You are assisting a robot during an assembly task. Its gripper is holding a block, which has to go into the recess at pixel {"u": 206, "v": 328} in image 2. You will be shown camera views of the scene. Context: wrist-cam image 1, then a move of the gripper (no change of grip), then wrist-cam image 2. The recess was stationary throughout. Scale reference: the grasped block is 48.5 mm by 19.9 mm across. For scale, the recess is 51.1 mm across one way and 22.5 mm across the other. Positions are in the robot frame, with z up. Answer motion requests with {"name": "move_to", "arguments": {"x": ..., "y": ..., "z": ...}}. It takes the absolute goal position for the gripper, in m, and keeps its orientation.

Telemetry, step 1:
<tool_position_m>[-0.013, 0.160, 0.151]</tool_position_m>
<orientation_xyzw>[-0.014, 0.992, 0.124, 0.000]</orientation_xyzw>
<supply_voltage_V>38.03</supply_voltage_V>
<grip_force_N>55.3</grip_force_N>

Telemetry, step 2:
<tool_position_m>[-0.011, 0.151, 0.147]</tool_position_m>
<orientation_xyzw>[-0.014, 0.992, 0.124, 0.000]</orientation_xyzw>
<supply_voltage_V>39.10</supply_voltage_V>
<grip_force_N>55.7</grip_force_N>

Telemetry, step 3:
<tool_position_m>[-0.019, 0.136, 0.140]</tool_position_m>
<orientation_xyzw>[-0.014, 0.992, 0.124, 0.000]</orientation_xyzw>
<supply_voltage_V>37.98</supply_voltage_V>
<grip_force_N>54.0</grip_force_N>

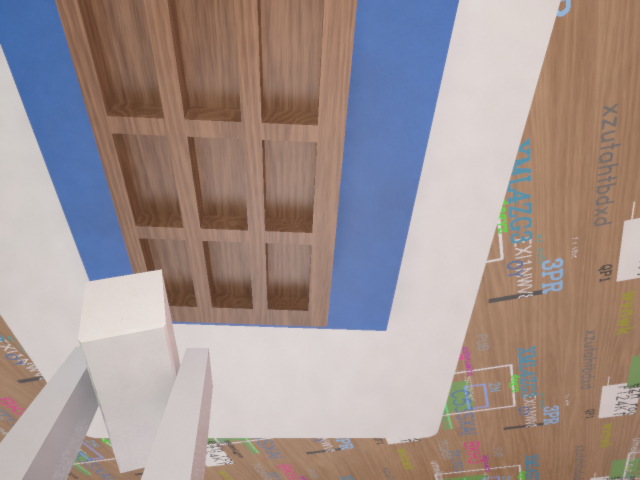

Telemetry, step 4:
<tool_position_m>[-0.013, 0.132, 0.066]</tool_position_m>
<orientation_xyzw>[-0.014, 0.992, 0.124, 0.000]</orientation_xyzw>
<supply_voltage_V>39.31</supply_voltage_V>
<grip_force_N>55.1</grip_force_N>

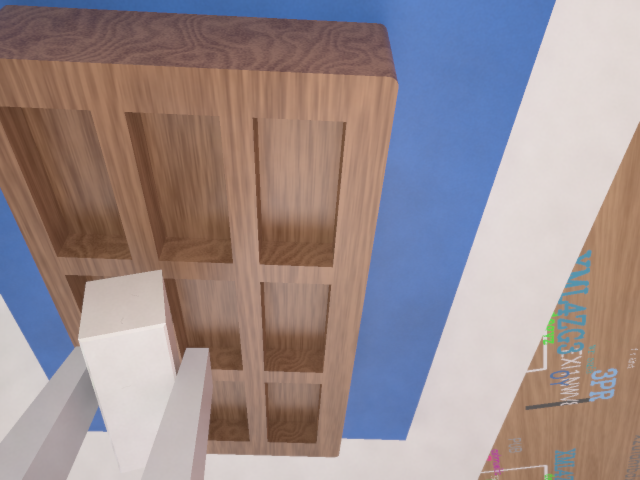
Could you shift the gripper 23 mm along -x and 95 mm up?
{"name": "move_to", "arguments": {"x": -0.036, "y": 0.132, "z": 0.161}}

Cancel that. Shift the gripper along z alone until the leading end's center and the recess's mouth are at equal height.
{"name": "move_to", "arguments": {"x": -0.013, "y": 0.132, "z": 0.047}}

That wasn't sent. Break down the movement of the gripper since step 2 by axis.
[-0.002, -0.019, -0.081]
